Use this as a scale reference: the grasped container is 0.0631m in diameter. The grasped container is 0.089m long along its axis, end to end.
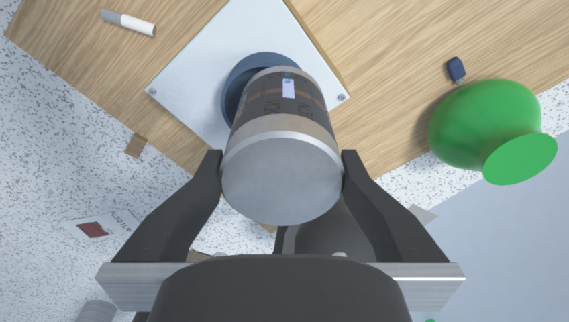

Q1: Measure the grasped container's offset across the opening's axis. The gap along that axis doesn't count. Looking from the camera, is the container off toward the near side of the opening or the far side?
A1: Near side
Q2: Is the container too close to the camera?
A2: Yes.
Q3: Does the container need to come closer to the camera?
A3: No.
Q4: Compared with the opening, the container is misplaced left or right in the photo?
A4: Right
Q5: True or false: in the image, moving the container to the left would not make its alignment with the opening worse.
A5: True
